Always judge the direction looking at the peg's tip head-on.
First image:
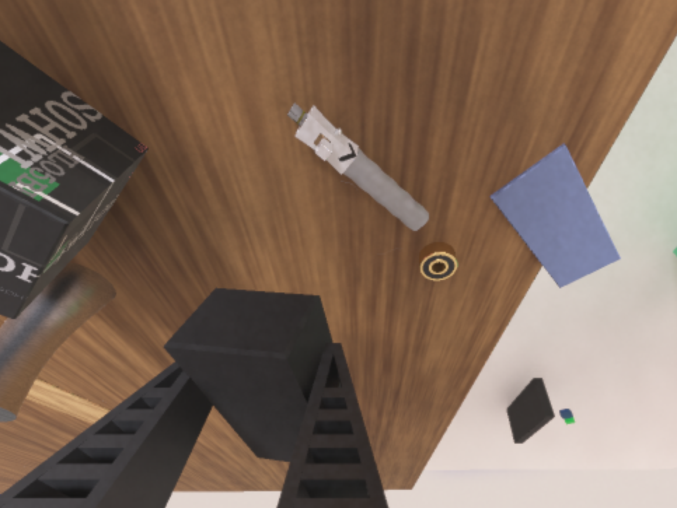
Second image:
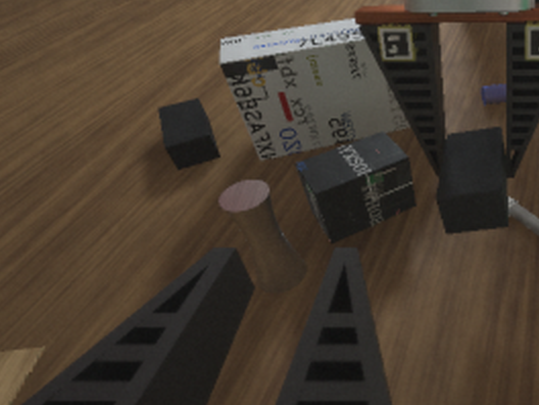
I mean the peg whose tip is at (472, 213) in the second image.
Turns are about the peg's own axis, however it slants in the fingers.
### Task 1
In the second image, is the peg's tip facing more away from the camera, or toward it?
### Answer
toward

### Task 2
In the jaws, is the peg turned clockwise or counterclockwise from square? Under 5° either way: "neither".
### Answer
counterclockwise
